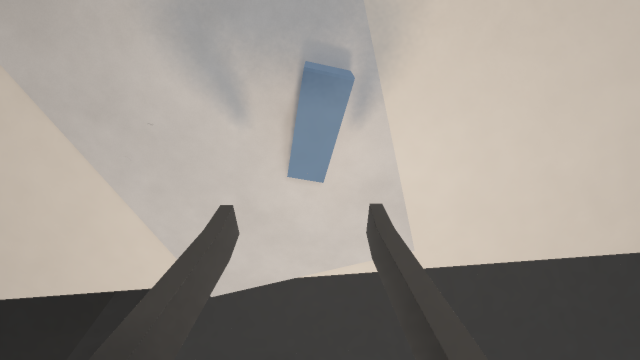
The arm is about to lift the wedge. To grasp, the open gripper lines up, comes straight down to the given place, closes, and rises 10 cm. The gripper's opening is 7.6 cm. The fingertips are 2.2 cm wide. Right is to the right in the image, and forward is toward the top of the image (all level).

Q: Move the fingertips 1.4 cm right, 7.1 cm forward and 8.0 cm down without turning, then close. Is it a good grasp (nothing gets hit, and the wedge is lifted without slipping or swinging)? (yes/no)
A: yes
